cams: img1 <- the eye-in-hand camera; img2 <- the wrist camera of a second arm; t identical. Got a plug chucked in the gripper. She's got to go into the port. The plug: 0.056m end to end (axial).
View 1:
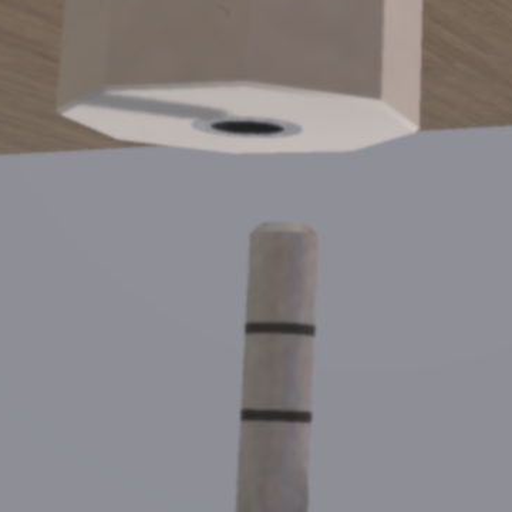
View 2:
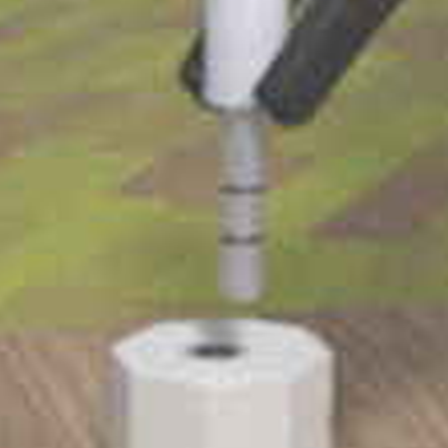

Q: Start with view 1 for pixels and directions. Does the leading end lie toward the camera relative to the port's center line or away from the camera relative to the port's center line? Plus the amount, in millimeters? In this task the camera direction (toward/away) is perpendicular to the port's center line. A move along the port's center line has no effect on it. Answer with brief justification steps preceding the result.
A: View 1: leading end at (284, 224), port at (247, 127)
View 2: leading end at (241, 296), port at (214, 351)
Let g be the gap along the axis, d the offset away from view 1's camera, and s the offset to the right in view 1
s ≈ 3.9 mm
In view 1 it looks 8.8 mm out along the axis: 0.98 g + 0.18 d = 8.8
In view 2 it looks 3.8 mm across the axis (right is positive): -0.76 d + 0.65 s = 3.8
Solving: g = 9.3 mm, d = -1.7 mm
Final answer: 1.7 mm toward

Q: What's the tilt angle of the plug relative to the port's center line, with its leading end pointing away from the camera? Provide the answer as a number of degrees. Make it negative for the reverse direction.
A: 0

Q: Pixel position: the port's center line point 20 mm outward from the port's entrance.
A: (235, 344)

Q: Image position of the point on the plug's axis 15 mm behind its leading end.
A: (277, 393)

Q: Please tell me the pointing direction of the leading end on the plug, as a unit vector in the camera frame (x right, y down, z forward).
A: [0.03, -0.96, 0.28]

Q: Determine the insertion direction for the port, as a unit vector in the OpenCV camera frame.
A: [0.03, -0.96, 0.28]

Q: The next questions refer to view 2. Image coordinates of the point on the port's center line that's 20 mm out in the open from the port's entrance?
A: (216, 224)

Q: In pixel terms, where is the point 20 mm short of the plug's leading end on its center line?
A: (243, 166)

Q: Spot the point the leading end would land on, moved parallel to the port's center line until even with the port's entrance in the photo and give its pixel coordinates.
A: (240, 355)

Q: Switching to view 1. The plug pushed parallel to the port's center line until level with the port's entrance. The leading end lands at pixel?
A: (289, 125)

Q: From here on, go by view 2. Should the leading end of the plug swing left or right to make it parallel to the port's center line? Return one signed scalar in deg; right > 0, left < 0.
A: 0

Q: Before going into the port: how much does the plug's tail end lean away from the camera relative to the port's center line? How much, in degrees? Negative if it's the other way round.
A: 0

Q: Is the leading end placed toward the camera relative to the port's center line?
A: Yes

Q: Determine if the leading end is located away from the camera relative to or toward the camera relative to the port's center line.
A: Toward
